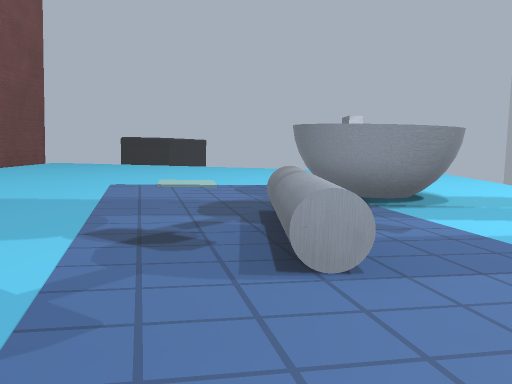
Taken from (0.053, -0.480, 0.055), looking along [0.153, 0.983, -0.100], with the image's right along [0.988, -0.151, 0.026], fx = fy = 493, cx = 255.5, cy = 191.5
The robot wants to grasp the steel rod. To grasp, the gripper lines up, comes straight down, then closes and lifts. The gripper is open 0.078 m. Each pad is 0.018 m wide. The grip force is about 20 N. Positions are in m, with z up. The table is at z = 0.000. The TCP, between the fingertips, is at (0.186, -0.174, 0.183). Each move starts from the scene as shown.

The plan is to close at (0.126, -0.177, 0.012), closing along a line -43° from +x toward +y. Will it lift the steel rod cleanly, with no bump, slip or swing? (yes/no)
no

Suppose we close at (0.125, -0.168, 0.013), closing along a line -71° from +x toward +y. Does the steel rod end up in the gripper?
No
